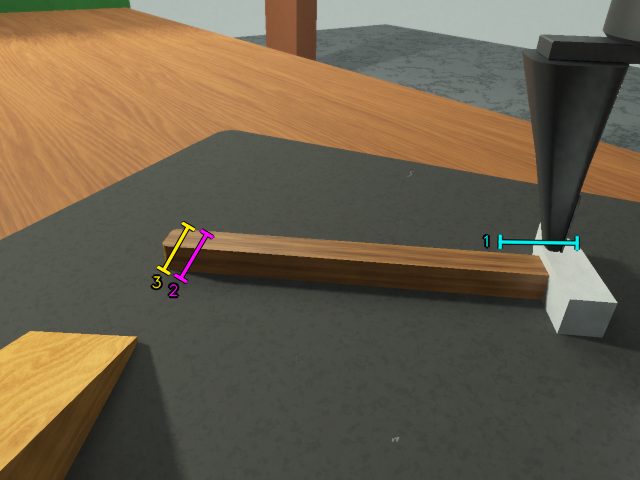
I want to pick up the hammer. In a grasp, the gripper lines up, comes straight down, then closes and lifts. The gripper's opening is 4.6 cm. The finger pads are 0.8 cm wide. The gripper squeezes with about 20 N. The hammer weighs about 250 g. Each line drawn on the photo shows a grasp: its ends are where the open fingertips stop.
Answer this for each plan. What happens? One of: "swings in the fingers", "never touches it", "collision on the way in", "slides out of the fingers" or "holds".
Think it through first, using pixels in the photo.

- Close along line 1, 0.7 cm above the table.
Open fingertips: (500, 241) and (577, 243)
Way in: clear.
The fingers overlap it by 1.3 cm from their tips.
Width at the pads: 0.6 cm
Once gripped, the pads press on it about 15° from head-on.
Weight: about 250 g
Center of mass: (531, 275), 4.3 cm horizontally from the middle of where it's gripped
The pads can hold that.
Answer: holds
